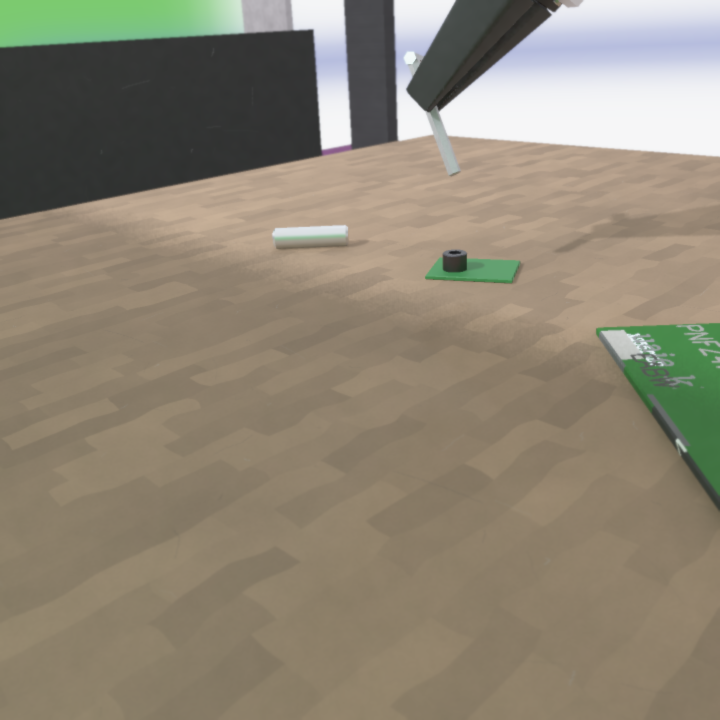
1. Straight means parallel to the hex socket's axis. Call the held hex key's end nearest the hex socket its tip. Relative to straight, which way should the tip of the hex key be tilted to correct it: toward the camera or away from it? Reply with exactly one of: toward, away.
away

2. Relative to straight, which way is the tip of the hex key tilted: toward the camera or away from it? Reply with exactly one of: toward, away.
toward

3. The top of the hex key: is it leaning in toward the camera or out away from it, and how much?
Out away from the camera, 20 degrees

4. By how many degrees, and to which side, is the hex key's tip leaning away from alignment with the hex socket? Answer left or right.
20 degrees, right

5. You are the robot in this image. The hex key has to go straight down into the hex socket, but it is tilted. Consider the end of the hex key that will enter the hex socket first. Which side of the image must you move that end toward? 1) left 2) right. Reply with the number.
1
